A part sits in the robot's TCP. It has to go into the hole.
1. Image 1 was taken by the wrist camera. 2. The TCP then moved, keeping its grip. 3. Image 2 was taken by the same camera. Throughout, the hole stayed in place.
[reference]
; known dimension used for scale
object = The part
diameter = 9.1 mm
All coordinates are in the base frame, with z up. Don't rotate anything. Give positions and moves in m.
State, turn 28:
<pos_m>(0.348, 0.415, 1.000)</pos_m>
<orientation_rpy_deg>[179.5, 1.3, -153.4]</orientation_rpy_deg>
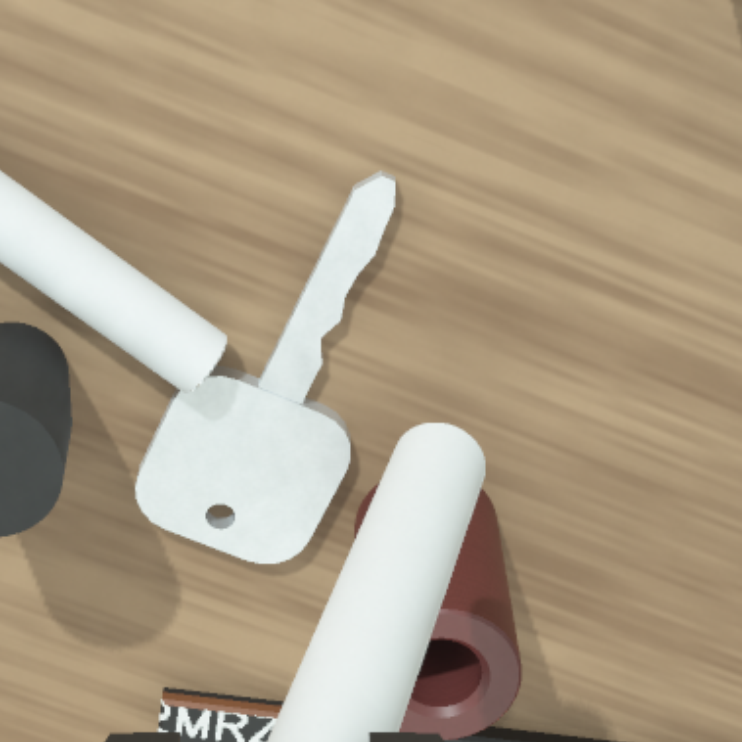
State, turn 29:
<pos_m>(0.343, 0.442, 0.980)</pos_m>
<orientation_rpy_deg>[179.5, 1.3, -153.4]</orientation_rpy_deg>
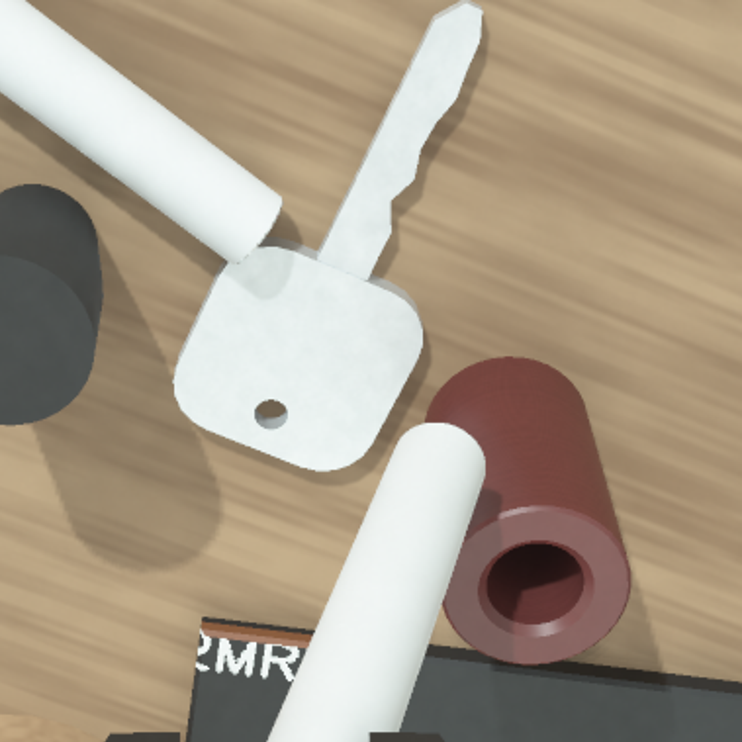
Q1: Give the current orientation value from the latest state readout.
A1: [179.5, 1.3, -153.4]
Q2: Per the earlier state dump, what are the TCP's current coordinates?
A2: (0.343, 0.442, 0.980)
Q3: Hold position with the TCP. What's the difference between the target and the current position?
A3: (0.000, 0.000, 0.000)
